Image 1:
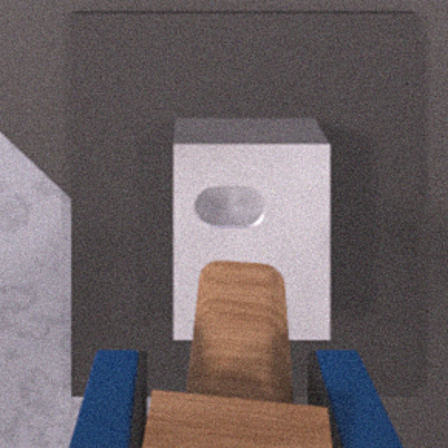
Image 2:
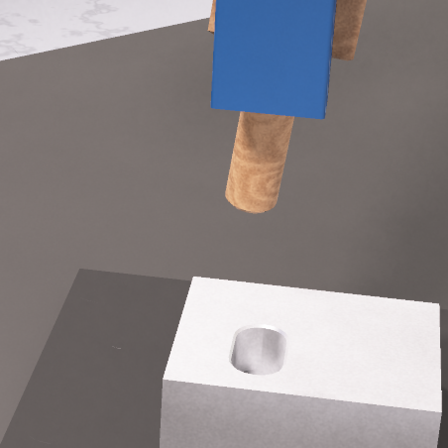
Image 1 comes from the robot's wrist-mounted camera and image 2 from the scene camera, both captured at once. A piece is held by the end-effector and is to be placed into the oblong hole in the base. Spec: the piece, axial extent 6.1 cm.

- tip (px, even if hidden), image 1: (241, 279)
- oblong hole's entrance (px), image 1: (229, 207)
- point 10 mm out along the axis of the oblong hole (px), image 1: (232, 225)
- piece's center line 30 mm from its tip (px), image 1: (239, 399)
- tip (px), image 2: (252, 190)
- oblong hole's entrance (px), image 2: (259, 348)
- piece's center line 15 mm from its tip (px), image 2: (264, 132)
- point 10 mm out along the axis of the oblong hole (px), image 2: (262, 310)
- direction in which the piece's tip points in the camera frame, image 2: [-0.15, 0.85, 0.51]
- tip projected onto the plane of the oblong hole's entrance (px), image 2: (241, 347)
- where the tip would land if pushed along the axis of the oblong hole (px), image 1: (229, 193)
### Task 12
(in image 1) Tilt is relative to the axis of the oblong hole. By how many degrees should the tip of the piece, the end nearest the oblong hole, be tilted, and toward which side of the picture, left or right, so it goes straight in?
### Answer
7° to the left
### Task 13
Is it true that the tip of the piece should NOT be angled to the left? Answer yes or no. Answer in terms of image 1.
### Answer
no
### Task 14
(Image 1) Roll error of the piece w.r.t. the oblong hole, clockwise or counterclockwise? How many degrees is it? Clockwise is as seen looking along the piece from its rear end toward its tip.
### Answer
0°
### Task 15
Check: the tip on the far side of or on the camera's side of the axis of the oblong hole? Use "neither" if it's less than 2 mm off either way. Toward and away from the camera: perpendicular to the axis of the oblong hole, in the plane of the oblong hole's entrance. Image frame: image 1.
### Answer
camera's side
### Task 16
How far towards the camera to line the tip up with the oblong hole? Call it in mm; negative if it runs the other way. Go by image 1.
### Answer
-4
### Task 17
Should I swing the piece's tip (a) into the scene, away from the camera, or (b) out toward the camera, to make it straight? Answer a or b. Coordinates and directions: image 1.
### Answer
a
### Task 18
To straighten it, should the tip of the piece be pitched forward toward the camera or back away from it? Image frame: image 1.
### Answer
The tip should be pitched back away from the camera.
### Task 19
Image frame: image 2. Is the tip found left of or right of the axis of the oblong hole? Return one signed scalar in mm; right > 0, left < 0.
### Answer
-4
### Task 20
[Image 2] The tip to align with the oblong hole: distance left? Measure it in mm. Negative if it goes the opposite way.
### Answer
-4
